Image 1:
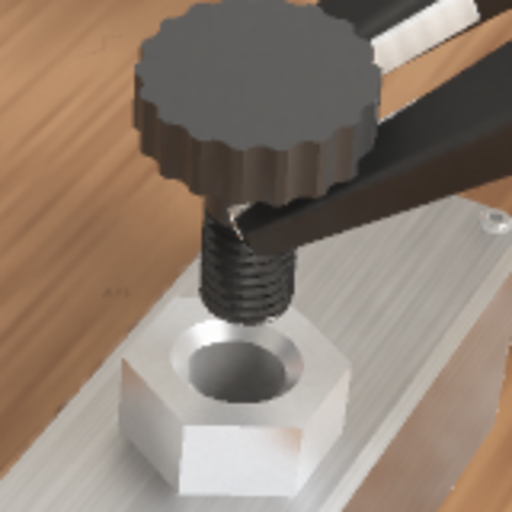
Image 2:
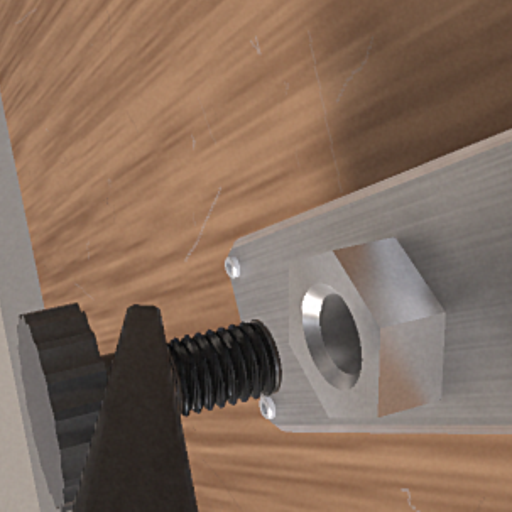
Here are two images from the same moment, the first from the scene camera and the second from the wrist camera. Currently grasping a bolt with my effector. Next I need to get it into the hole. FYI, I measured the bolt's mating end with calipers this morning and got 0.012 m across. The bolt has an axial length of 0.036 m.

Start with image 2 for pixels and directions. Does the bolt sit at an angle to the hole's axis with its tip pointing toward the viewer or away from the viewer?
toward

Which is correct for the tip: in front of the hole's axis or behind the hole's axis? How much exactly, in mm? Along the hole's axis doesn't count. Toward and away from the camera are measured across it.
behind, 1 mm

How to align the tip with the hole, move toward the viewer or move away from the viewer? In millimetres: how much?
toward, 1 mm

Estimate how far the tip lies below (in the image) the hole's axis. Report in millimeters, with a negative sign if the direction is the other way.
1

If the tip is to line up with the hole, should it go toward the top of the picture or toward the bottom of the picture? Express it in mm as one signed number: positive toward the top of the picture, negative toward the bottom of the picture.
1
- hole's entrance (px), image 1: (237, 360)
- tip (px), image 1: (246, 295)
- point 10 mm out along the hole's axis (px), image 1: (243, 299)
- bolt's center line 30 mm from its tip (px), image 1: (255, 112)
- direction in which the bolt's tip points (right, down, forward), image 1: [0.03, 0.75, 0.67]
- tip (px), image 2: (267, 355)
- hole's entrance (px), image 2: (330, 336)
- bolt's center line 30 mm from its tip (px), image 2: (81, 400)
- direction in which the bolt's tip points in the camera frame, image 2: [0.96, -0.17, 0.24]
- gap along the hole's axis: 11 mm
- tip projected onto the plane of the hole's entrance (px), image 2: (329, 340)
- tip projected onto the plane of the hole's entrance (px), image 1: (238, 364)
